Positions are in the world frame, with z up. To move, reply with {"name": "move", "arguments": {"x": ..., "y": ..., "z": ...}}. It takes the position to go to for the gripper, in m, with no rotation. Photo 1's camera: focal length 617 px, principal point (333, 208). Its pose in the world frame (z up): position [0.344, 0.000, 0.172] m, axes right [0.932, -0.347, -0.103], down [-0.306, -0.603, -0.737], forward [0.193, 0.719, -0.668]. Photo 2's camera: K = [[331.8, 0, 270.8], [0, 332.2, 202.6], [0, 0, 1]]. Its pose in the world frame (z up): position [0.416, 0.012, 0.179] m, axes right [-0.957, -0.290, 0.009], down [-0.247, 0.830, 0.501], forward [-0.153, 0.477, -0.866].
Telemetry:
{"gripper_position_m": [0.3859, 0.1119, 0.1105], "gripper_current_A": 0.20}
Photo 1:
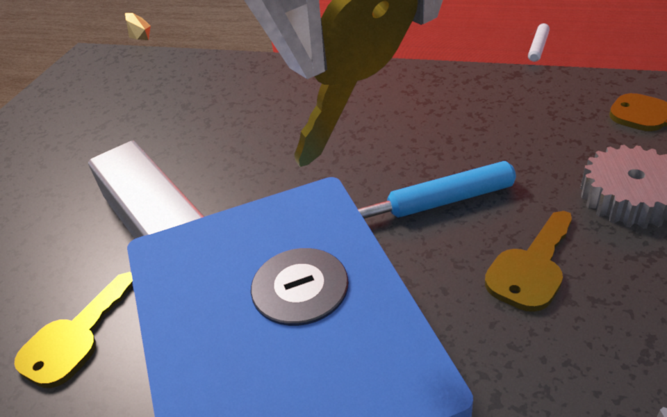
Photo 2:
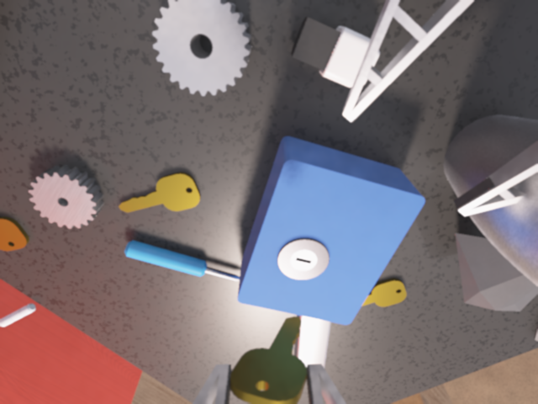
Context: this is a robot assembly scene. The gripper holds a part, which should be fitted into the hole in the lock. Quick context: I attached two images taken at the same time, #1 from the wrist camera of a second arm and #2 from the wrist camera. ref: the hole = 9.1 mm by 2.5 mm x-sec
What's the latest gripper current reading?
0.20 A

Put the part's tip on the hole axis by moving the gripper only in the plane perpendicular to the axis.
{"name": "move", "arguments": {"x": 0.3788, "y": 0.1113, "z": 0.1105}}

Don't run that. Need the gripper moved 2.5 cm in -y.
{"name": "move", "arguments": {"x": 0.3859, "y": 0.0869, "z": 0.1105}}
